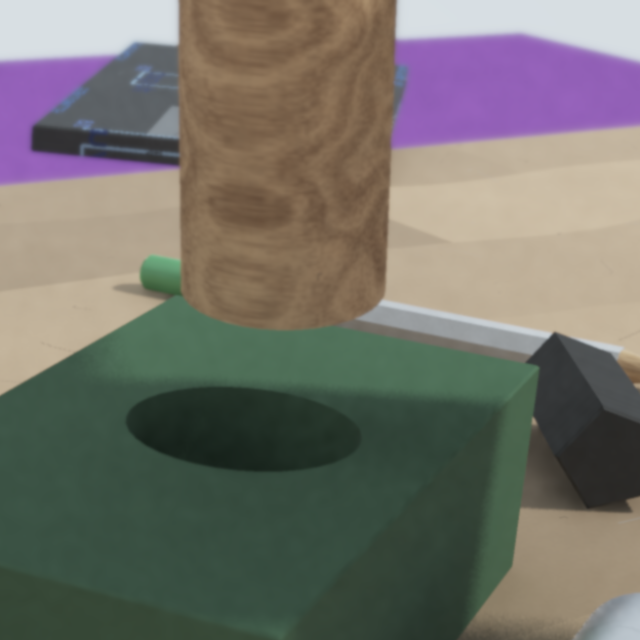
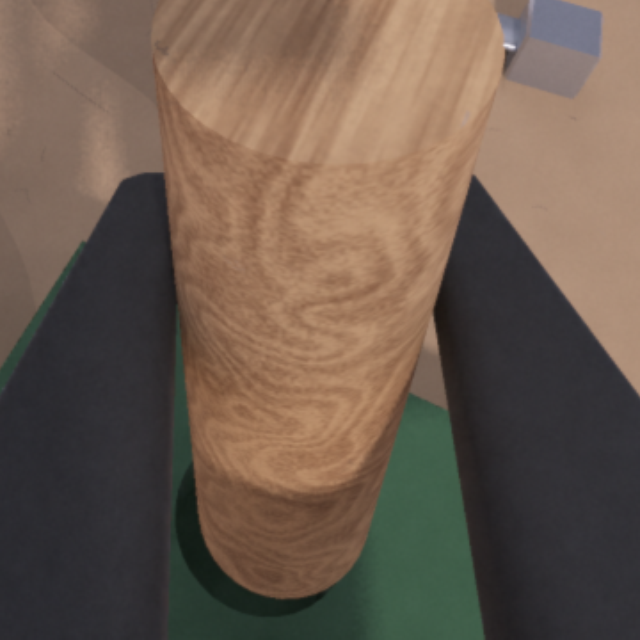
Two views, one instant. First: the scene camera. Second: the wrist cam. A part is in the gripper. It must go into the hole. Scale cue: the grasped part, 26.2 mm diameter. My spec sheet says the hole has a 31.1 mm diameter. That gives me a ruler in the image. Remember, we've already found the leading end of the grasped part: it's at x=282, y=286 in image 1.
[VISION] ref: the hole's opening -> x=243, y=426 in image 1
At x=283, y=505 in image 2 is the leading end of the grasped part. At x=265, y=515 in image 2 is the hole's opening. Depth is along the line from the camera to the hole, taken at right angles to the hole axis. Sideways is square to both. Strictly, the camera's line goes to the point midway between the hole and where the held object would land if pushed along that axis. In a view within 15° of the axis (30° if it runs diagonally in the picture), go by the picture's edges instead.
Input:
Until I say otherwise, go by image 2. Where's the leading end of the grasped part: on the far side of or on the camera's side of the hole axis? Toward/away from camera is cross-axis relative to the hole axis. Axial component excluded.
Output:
Camera's side

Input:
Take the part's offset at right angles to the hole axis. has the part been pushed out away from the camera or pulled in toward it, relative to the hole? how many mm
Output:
pulled in toward the camera, 3 mm

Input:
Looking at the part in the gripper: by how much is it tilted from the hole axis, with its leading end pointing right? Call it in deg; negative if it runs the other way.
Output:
9

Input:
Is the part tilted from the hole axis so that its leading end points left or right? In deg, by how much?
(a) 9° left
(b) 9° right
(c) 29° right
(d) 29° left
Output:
b
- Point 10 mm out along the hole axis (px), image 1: x=249, y=354
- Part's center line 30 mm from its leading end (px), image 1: x=286, y=59
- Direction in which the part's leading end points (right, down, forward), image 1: [0.02, 0.89, 0.46]
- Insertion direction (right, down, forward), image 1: [-0.06, 0.94, 0.34]
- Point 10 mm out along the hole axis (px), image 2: x=274, y=499
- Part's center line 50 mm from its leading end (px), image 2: x=297, y=347
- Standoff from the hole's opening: 20 mm
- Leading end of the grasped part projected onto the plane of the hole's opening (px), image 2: x=264, y=537
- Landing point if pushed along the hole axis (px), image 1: x=270, y=428

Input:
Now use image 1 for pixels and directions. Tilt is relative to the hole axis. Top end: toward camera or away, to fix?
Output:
away

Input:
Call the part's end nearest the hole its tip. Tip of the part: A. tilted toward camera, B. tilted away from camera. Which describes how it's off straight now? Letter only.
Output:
B
